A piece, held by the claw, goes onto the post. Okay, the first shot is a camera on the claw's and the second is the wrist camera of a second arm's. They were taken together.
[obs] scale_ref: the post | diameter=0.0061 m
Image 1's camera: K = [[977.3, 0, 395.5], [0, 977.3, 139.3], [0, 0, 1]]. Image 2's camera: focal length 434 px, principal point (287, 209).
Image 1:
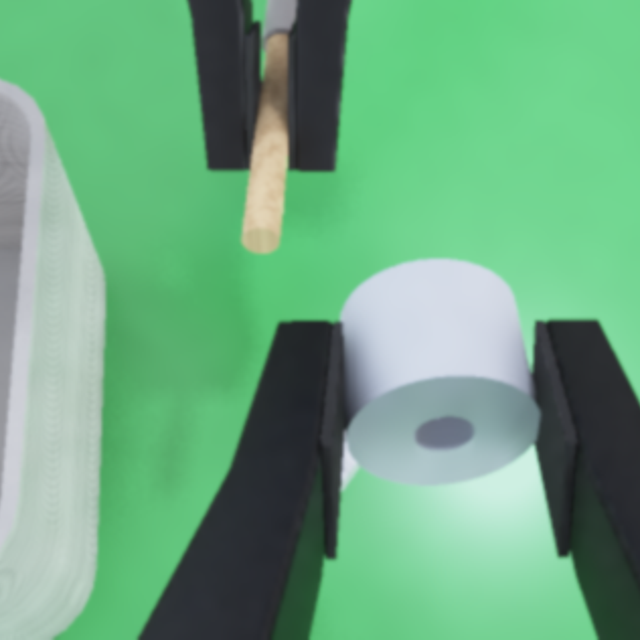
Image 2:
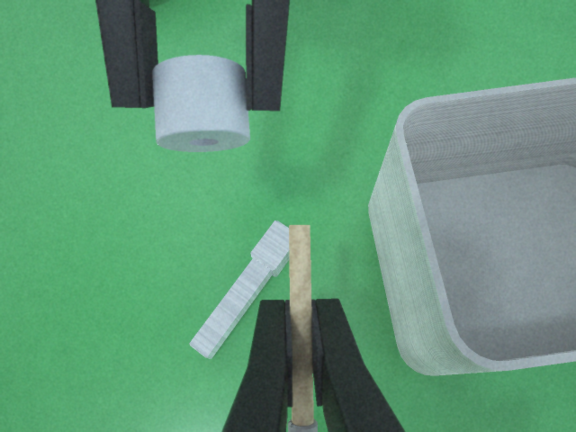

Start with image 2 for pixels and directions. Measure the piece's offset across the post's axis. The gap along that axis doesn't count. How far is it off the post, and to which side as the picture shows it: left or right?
26.0 mm to the left
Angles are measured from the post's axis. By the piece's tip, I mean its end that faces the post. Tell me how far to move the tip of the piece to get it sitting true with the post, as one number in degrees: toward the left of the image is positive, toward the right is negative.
3.4°
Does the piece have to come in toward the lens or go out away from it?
out
